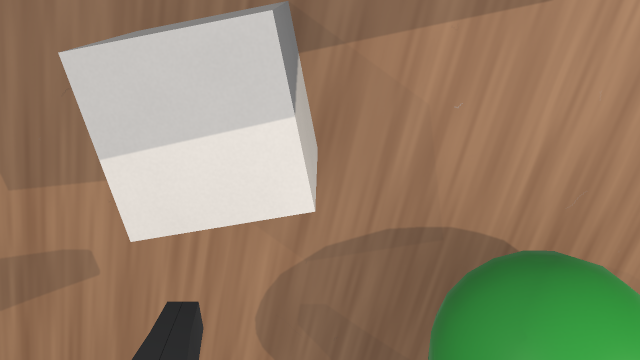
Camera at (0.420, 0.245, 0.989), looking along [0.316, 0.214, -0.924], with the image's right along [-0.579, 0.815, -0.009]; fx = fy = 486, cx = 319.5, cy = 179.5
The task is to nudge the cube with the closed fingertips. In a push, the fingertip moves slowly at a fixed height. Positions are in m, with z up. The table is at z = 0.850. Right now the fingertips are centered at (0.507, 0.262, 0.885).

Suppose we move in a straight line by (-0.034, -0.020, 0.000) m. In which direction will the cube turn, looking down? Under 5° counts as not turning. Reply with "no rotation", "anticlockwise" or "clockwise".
clockwise

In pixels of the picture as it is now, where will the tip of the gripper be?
(183, 173)

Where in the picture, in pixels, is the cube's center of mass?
(216, 111)
